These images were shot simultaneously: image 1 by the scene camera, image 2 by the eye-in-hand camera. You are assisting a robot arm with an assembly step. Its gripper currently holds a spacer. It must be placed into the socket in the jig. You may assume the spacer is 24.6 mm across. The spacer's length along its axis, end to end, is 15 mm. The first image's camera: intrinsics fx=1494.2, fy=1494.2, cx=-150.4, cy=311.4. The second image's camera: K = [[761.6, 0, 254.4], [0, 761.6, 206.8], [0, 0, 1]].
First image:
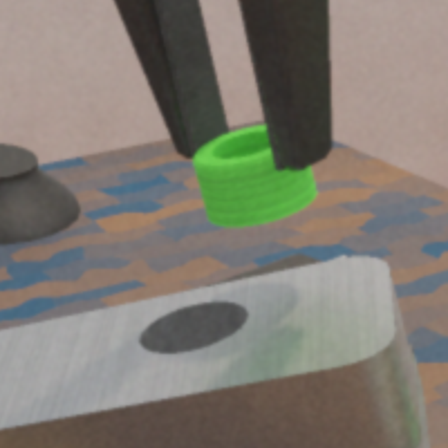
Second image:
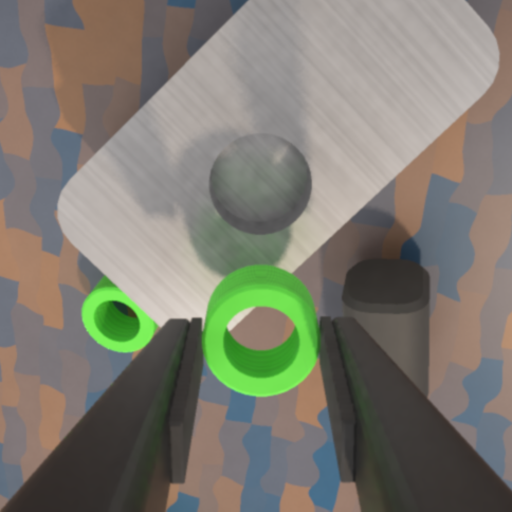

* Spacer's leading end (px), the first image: [261, 204]
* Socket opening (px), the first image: [193, 327]
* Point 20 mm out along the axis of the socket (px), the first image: [169, 247]
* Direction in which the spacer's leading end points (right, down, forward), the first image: [0.32, 0.88, 0.34]
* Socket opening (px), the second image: [260, 184]
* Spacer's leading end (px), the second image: [260, 317]
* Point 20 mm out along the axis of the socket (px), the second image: [263, 200]
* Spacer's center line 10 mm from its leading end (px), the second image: [261, 333]
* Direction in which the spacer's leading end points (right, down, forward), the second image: [0.00, -0.21, 0.98]
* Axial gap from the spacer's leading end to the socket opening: 1.81 cm
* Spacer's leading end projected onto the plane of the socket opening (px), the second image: [258, 292]
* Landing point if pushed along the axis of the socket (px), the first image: [281, 274]

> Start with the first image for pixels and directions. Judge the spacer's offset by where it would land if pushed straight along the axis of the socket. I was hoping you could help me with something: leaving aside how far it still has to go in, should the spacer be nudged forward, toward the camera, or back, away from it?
forward

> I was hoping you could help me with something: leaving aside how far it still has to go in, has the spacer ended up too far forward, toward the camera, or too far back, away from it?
back

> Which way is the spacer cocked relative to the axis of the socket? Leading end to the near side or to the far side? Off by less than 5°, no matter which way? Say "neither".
neither

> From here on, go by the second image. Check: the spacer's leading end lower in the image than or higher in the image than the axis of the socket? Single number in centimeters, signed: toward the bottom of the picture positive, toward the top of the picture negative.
+2.71
